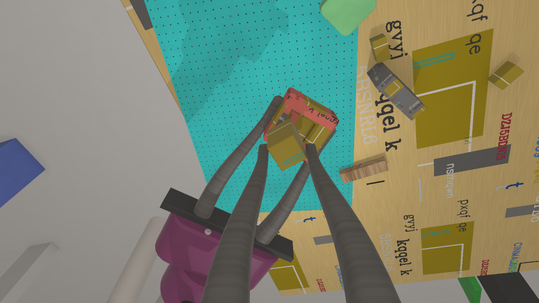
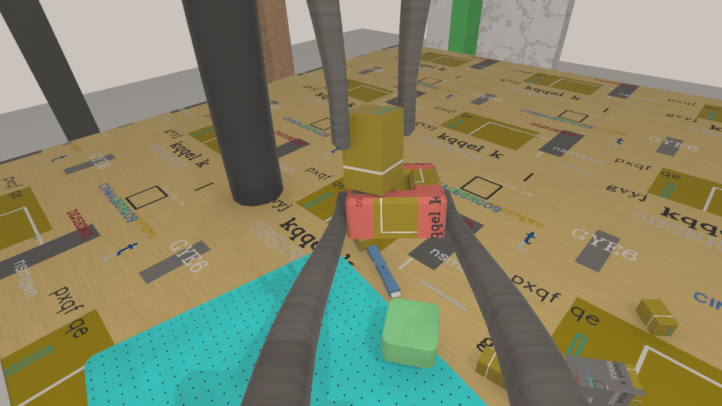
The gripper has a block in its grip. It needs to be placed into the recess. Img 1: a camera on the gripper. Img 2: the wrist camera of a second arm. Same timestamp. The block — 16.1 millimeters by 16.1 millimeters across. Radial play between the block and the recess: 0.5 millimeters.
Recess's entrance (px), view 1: (297, 130)
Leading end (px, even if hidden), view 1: (284, 134)
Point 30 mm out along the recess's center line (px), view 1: (301, 151)
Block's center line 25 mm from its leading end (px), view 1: (287, 151)
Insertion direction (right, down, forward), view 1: [0.01, -0.45, 0.89]
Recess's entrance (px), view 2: (388, 179)
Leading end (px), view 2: (374, 185)
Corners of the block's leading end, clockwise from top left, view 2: (346, 188), (367, 175), (401, 181), (381, 196)
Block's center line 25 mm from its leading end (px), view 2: (372, 118)
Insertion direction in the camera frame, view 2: [0.04, 0.89, 0.46]
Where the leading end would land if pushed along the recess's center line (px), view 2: (374, 186)
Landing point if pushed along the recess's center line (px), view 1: (284, 134)
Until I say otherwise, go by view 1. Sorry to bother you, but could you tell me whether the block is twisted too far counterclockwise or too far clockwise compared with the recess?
Clockwise
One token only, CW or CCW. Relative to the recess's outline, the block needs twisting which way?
CCW
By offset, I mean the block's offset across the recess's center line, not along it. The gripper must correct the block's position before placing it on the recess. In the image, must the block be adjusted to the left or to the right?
To the right
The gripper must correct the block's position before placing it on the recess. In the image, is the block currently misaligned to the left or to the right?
To the left
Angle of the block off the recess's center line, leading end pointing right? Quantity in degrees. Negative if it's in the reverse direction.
-1
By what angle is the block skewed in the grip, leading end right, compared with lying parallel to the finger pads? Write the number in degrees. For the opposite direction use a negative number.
-1
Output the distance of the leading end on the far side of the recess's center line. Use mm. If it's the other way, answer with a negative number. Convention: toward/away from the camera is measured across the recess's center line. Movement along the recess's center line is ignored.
1.4
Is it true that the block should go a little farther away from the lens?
No
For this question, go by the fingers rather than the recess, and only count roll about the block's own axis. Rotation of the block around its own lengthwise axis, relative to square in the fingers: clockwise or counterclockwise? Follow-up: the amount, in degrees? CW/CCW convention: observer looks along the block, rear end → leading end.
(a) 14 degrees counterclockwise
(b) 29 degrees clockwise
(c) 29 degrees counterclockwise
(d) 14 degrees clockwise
c
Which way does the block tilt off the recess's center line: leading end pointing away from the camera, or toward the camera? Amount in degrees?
Away, 1 degree
